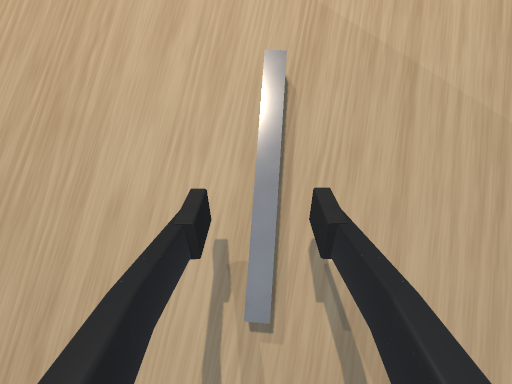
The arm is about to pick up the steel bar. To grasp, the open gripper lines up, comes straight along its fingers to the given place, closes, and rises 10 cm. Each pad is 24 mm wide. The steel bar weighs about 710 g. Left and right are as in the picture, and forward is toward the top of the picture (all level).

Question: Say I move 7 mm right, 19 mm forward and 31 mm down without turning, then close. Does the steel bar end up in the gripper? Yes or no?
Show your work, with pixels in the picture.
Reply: Open fingertips: (227, 184) and (310, 183)
Their height above the table: 12 mm
Way in: clear.
The fingers overlap it by 25 mm from their tips.
Width at the pads: 19 mm
Once gripped, the pads press on it head-on.
Weight: about 710 g
Center of mass: (266, 177)
The pads can hold that.
Answer: Yes
